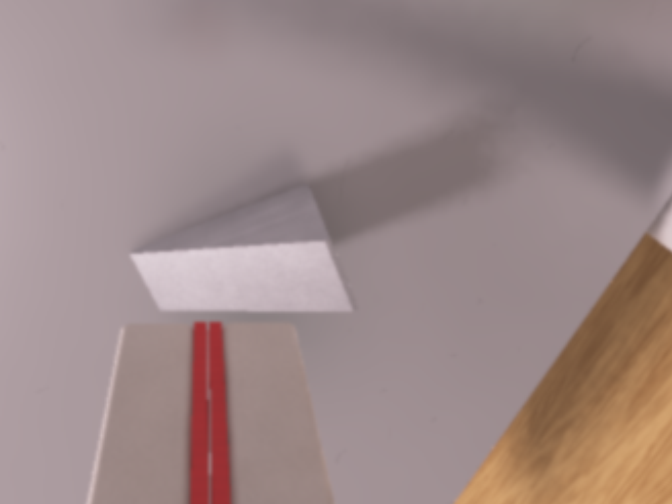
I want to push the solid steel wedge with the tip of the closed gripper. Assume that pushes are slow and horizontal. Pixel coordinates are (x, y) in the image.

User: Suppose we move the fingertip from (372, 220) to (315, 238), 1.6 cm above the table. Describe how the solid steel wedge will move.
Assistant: It slides along with almost no turn.
